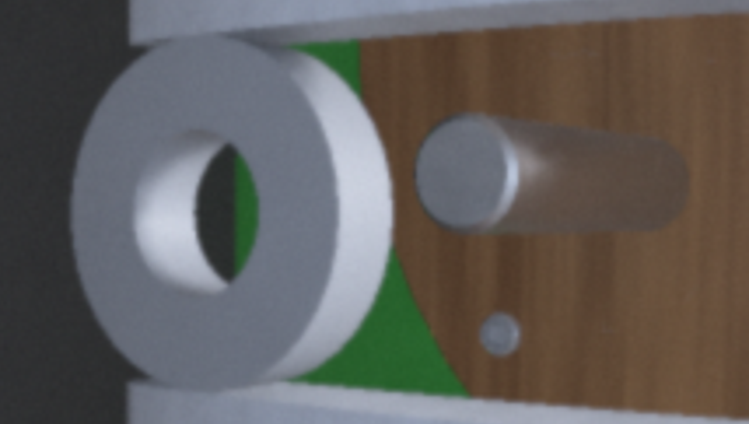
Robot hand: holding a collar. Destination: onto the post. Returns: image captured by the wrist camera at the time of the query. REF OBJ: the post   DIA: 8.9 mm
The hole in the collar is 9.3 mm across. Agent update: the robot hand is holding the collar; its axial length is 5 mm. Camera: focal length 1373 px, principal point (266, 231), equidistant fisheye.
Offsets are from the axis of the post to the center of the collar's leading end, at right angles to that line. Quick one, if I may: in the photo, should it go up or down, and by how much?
Up, 3.0 mm
